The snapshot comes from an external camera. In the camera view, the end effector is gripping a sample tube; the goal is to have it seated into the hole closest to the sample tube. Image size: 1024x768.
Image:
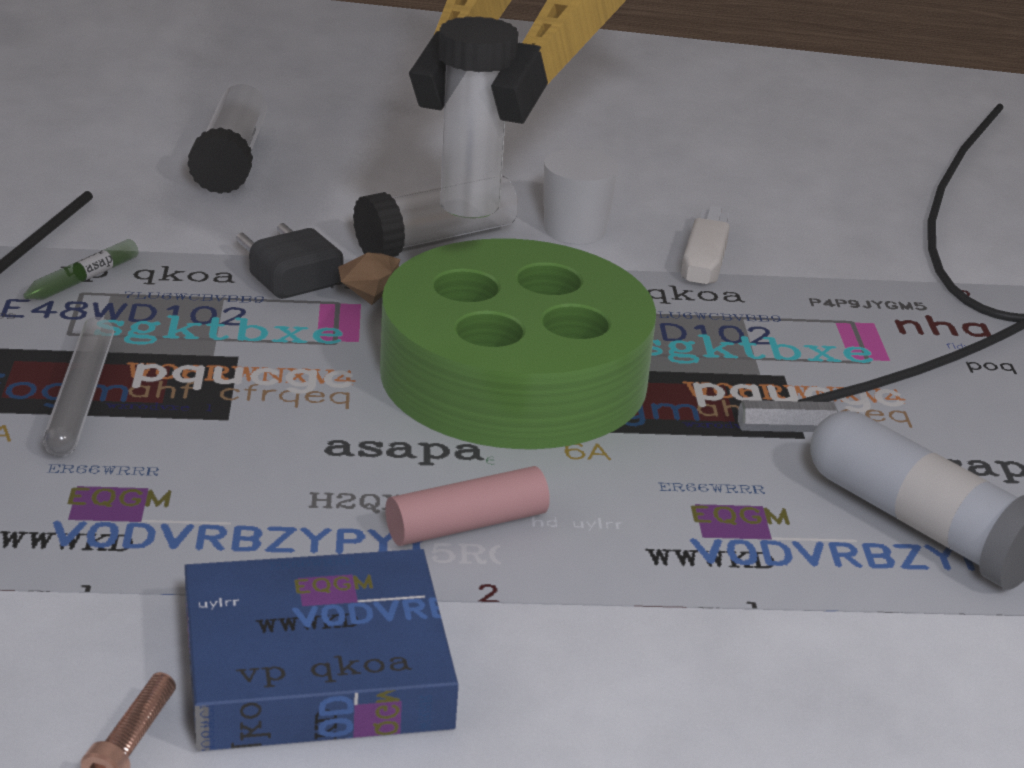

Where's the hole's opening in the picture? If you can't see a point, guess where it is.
(466, 285)
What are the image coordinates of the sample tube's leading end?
(470, 206)
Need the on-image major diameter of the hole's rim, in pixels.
64 px
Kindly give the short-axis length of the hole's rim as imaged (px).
31 px
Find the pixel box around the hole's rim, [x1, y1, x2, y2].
[434, 269, 498, 300]
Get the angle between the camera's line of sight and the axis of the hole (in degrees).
61°
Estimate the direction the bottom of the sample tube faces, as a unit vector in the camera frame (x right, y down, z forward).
[-0.06, 0.85, 0.52]
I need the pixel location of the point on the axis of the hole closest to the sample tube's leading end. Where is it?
(471, 205)
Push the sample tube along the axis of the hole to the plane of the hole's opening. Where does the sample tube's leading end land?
(465, 286)
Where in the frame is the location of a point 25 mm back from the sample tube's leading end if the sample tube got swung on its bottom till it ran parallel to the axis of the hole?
(473, 143)
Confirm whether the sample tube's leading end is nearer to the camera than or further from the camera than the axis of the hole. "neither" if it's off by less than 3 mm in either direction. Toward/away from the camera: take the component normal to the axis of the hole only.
neither
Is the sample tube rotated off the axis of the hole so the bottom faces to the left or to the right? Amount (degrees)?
right, 1°
